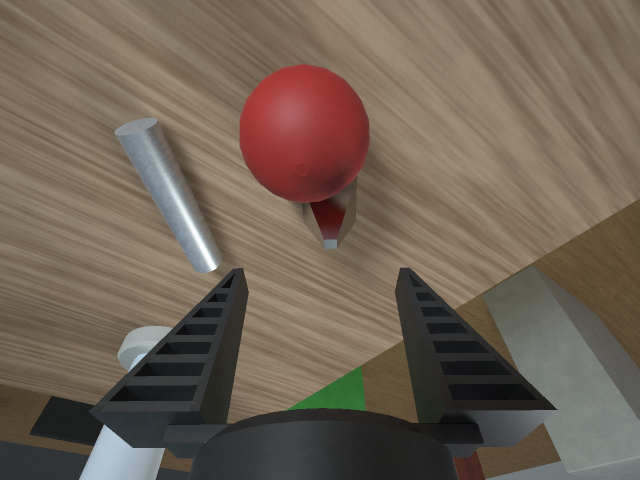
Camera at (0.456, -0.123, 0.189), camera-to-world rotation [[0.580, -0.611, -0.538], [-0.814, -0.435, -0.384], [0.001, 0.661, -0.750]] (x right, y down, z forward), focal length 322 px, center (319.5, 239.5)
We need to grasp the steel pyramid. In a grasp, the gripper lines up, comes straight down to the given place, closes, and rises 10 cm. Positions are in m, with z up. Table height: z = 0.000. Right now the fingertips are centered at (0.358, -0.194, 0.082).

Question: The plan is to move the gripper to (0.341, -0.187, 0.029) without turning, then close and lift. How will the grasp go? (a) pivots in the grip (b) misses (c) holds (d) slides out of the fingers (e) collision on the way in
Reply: c

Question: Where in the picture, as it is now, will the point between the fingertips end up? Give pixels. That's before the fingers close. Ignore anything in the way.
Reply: (296, 227)

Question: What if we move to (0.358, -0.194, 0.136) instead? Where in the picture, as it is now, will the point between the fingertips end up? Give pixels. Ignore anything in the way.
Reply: (322, 388)

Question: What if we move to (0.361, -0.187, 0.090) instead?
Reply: (314, 283)

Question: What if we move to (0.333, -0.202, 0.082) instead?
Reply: (307, 310)
